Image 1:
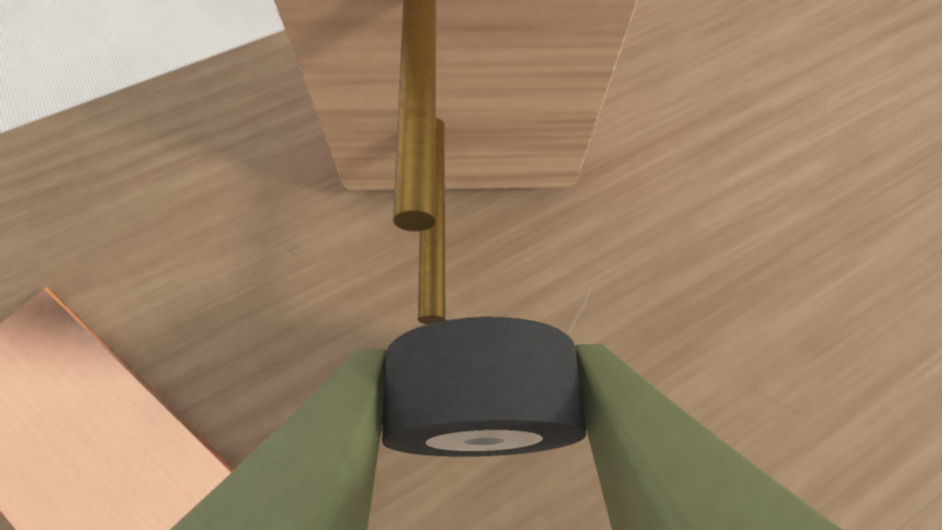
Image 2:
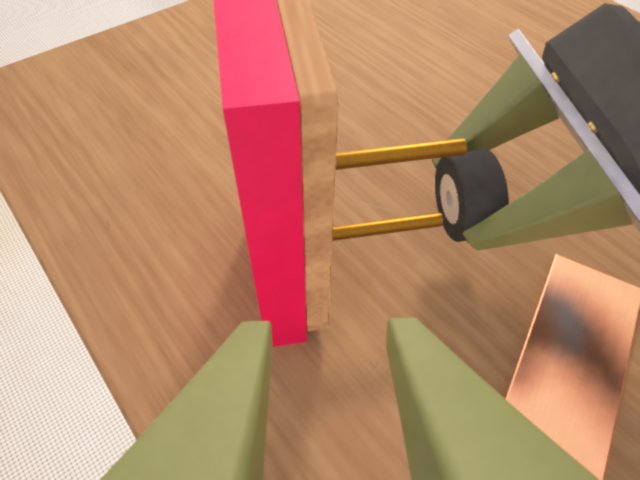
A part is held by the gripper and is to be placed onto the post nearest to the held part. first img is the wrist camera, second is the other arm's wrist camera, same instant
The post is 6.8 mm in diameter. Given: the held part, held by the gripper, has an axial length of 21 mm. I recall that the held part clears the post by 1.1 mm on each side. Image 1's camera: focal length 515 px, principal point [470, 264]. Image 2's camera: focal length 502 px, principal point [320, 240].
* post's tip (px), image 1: [431, 320]
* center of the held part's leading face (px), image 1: [480, 351]
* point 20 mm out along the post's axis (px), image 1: [431, 402]
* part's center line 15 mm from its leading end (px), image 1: [483, 415]
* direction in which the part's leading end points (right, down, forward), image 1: [-0.03, -0.88, 0.48]
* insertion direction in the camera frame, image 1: [-0.03, -0.90, 0.43]
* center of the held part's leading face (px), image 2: [449, 199]
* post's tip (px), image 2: [440, 219]
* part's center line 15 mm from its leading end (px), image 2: [477, 194]
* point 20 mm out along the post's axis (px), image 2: [479, 214]
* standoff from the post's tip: 8.3 mm
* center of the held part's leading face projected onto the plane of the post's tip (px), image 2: [433, 201]
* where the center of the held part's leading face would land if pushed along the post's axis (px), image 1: [479, 318]

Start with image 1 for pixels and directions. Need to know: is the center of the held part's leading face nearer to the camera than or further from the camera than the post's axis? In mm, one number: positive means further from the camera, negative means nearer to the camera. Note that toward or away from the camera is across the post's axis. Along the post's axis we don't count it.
-0.6

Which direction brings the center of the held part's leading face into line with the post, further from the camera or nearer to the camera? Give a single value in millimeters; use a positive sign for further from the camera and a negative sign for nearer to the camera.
0.6

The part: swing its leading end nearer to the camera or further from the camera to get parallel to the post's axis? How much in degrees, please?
nearer, 3°

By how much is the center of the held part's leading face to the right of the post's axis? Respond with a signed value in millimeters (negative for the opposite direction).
11.7

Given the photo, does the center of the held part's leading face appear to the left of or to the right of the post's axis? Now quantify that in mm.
right, 11.7 mm
